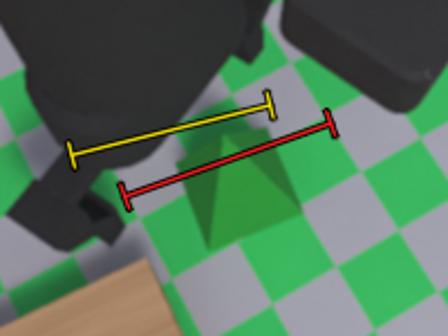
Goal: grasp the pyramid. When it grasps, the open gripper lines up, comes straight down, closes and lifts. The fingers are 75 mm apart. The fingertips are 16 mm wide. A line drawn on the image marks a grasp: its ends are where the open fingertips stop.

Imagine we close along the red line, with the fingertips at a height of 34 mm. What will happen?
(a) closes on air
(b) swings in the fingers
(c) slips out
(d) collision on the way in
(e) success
e
